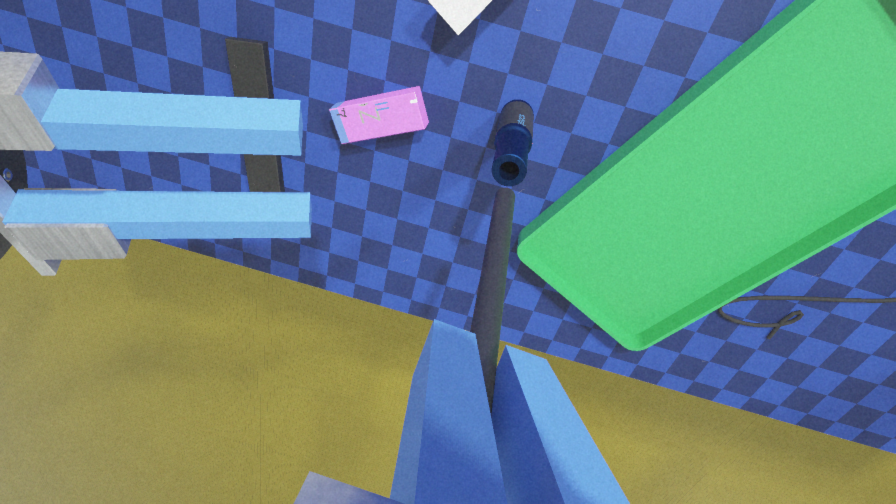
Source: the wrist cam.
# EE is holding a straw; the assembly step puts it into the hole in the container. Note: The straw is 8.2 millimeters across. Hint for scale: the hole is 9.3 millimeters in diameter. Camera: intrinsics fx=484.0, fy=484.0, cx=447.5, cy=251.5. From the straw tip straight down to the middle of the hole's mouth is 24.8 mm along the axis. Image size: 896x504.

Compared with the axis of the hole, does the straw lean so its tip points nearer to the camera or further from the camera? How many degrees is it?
0°
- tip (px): (505, 196)
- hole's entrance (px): (509, 170)
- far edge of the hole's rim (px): (507, 180)
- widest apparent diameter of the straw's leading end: 20 px
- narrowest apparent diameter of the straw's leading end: 18 px
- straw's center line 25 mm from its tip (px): (500, 227)
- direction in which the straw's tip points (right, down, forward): [0.16, -0.55, 0.82]
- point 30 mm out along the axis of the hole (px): (504, 201)
